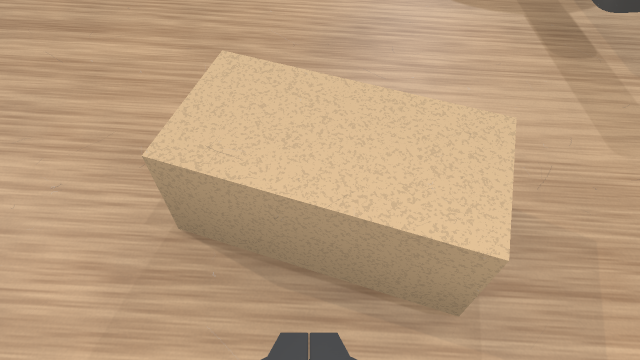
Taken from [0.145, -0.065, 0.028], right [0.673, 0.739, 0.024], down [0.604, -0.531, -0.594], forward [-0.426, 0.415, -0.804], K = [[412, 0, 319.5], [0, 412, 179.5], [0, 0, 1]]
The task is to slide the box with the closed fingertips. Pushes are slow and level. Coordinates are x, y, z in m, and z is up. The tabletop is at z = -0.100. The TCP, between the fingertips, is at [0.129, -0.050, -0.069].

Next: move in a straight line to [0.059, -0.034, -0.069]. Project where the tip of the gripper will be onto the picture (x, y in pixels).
[198, 145]

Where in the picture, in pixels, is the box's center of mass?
[335, 177]

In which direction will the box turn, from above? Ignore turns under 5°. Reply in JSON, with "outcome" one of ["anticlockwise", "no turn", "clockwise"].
{"outcome": "clockwise"}
